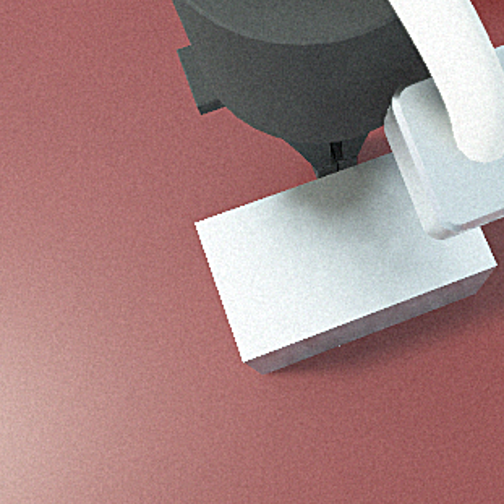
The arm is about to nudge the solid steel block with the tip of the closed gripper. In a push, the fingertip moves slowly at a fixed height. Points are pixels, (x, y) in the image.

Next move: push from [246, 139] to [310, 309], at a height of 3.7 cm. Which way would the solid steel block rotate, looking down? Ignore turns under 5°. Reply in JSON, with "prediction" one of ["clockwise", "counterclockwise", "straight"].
{"prediction": "counterclockwise"}

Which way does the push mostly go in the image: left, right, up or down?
down
